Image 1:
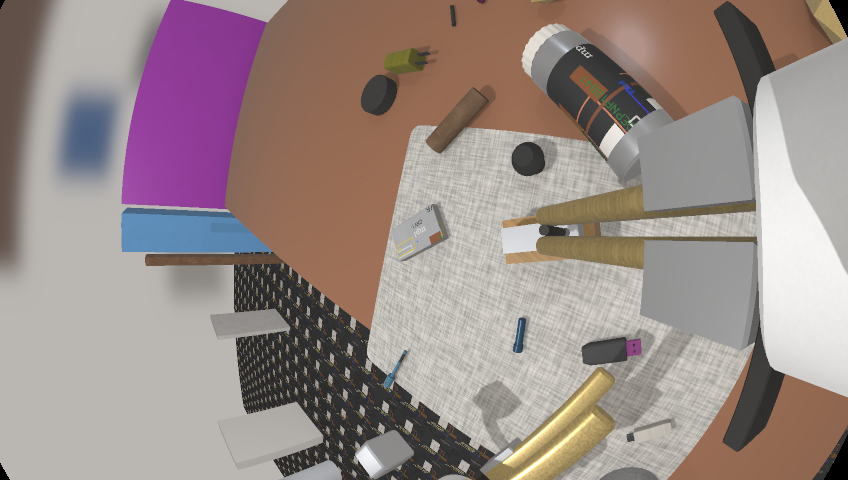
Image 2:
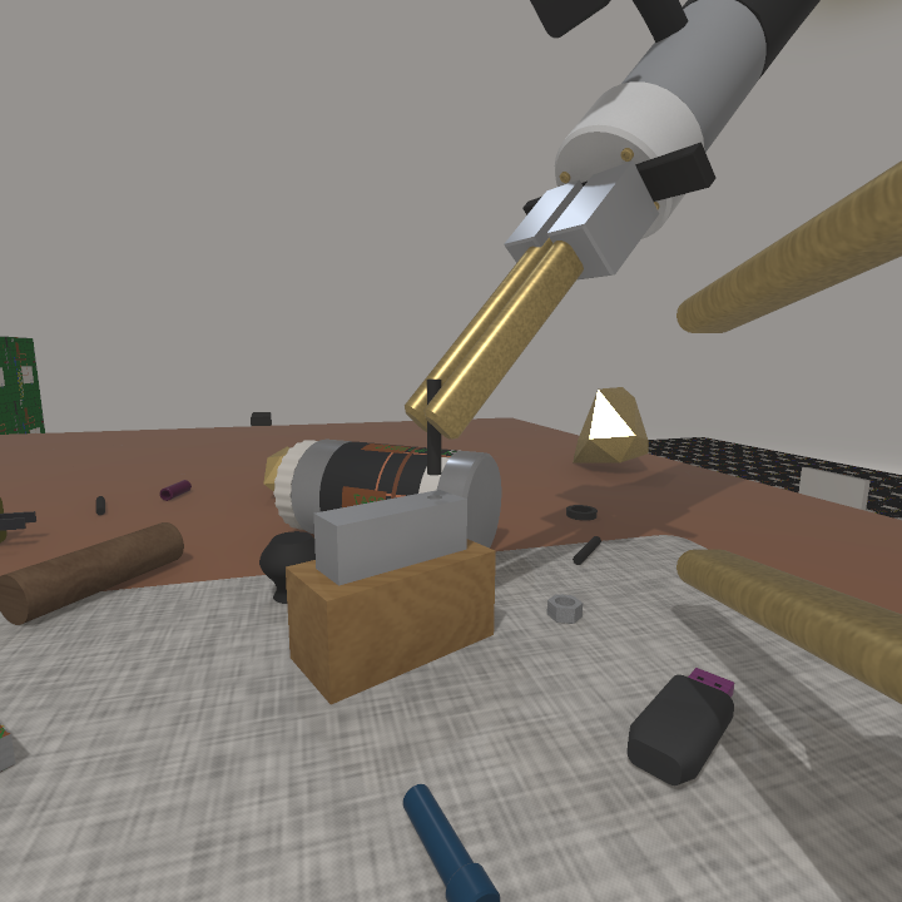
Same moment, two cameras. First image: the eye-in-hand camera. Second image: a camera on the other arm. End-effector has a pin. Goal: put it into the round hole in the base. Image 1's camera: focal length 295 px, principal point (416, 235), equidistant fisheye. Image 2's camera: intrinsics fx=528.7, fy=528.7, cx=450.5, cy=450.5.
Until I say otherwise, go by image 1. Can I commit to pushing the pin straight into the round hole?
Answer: Yes. It's lined up and straight, so push it straight in.
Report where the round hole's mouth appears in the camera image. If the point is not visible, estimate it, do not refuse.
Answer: (565, 232)
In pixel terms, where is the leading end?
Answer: (561, 232)
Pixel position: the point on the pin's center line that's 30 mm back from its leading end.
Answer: (547, 230)
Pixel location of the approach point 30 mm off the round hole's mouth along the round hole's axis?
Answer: (552, 231)
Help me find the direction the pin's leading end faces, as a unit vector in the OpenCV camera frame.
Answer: [0.68, 0.02, 0.74]
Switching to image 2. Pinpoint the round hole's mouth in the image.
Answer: (434, 497)
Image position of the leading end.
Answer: (434, 473)
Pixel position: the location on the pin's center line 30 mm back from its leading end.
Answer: (434, 395)
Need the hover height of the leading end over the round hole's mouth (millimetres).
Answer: 9.3 mm
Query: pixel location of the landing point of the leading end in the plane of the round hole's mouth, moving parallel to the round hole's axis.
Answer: (434, 497)
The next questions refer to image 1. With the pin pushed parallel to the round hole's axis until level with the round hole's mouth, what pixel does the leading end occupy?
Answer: (565, 232)
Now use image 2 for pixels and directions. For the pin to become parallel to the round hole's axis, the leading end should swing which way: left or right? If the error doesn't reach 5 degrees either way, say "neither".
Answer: neither
